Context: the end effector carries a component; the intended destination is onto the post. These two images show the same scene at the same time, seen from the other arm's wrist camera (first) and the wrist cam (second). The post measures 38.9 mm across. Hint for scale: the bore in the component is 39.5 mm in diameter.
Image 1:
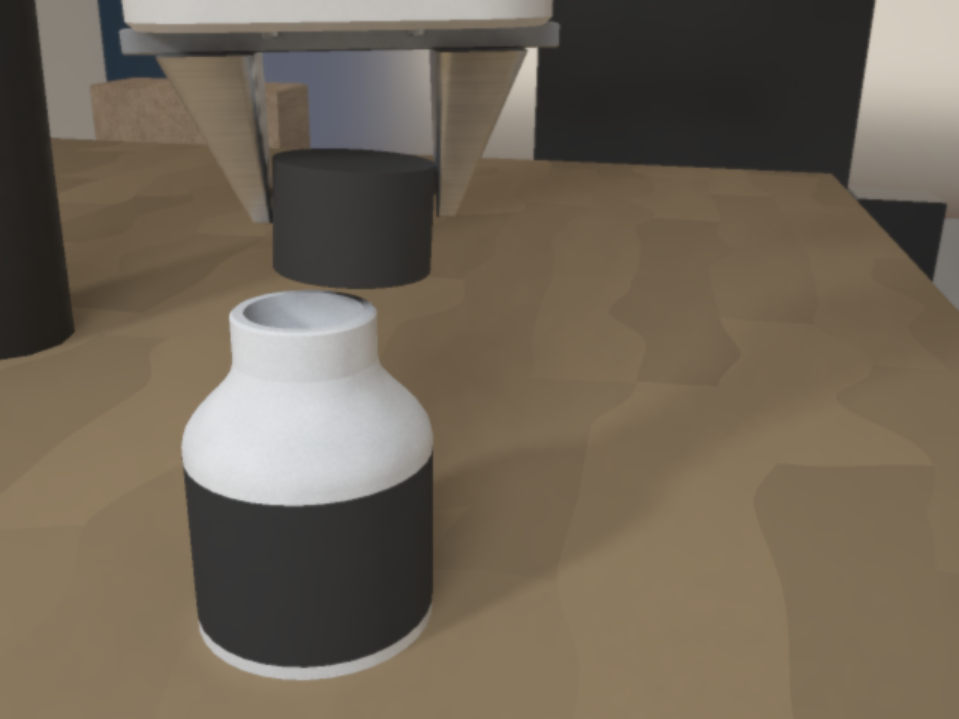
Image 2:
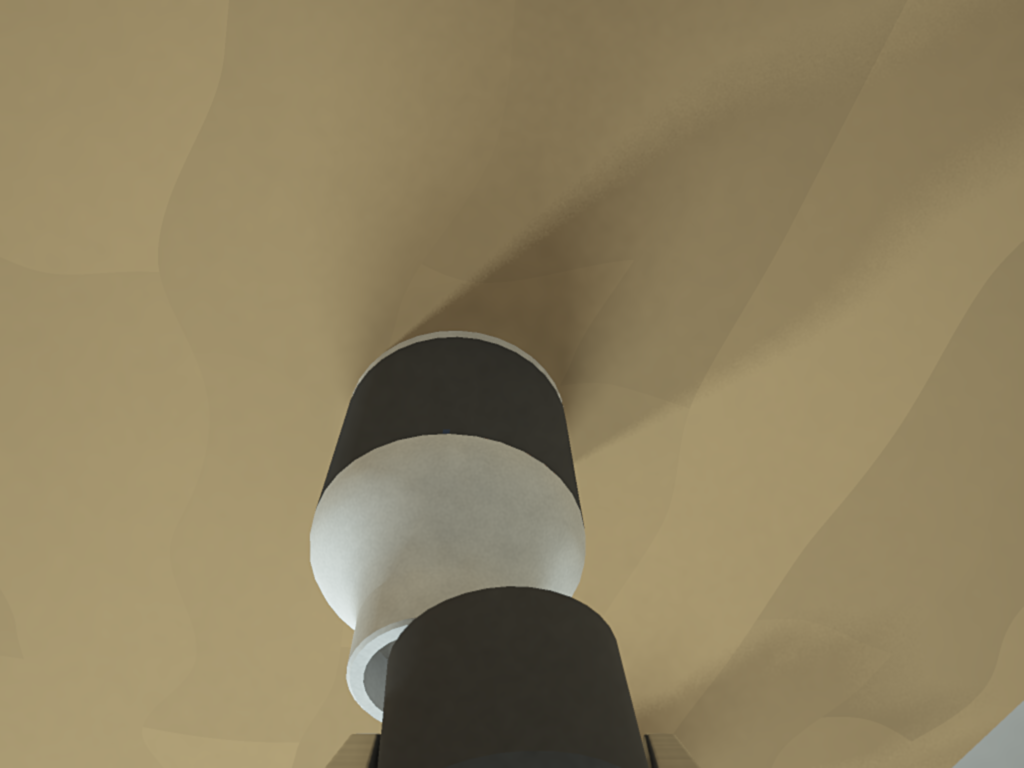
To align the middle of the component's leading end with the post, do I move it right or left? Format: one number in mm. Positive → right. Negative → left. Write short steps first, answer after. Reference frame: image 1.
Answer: Leading end at (352, 268), post at (303, 309)
Gap along the axis ≈ 7.5 mm
Pushed straight on, it lands at (353, 293)
Its miss has a component of 49.9 px right
Scale that way ≈ 3.68 px/mm
Offset = 49.9 / 3.68 = 13.6 mm
=> -13.6
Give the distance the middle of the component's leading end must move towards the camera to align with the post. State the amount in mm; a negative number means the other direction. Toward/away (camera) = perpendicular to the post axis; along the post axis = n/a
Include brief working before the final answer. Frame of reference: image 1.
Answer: Image 1: leading end at (352, 268), post at (303, 309)
Image 2: leading end at (504, 668), post at (440, 682)
Let g be the gap along the axis, d the offset away from image 1's camera, and s the offset to the right in image 1
s ≈ 13.6 mm
In image 1 it looks 11.1 mm out along the axis: 0.95 g + 0.3 d - 0.01 s = 11.1
In image 2 it looks -2.8 mm out along the axis: 0.81 g - 0.58 d - 0.08 s = -2.8
Solving: g = 7.6 mm, d = 13.5 mm
=> 13.5
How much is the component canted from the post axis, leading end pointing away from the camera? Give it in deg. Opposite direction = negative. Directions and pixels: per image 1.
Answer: -1
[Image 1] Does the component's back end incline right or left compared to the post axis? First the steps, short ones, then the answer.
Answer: Leading end at (352, 268)
30 mm back along its center line: (354, 160)
If it were straight, that would be at (349, 160)
The difference has a component of 5.4 px right
At about 3.74 px/mm, that's 5.4 / 3.74 = 1.4 mm
Its back end leans asin(1.4 / 30) = 3° that way, so its leading end points left
=> right
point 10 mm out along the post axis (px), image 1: (302, 273)
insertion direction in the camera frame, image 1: [-0.02, 0.94, 0.35]
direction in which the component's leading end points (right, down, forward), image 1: [-0.06, 0.94, 0.33]
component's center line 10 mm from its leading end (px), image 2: (508, 717)
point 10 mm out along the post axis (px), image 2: (437, 727)
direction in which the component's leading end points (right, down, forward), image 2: [-0.08, -0.50, 0.86]
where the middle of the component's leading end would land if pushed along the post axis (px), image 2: (503, 635)
